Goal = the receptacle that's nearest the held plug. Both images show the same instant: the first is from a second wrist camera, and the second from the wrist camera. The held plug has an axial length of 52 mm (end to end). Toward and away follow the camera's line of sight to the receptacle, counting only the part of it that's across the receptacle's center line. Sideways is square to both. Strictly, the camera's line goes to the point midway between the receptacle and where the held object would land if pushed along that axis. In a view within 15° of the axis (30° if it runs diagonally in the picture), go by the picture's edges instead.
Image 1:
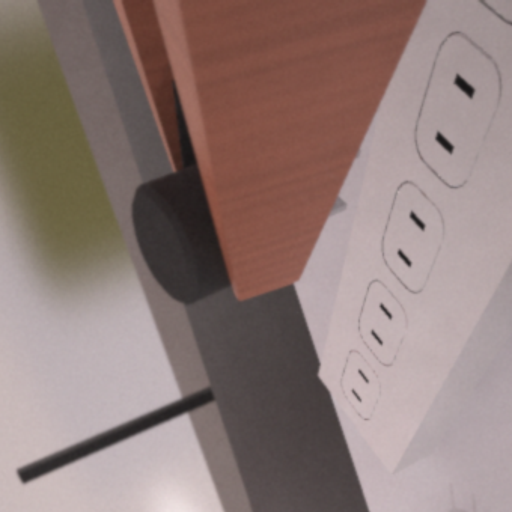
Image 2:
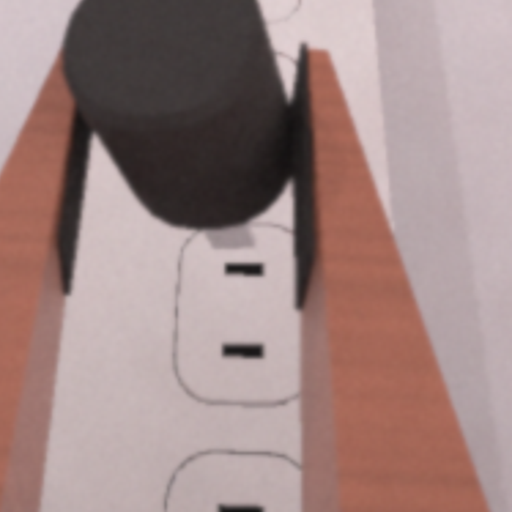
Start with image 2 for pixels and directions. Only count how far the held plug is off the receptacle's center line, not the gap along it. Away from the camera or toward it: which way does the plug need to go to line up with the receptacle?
toward

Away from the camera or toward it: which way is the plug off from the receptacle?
away

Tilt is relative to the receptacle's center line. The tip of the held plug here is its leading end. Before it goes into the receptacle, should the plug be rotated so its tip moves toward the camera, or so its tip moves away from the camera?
It should be rotated so its tip moves toward the camera.

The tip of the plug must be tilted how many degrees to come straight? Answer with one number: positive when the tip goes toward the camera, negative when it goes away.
+2°

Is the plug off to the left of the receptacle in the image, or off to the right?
It's off to the right.

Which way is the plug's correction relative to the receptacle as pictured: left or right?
Left

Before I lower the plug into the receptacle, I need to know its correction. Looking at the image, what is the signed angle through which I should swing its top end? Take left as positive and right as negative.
-7°

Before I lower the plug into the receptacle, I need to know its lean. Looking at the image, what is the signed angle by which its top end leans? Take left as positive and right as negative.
7°

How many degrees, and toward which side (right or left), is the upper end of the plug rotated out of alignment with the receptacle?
7° to the left
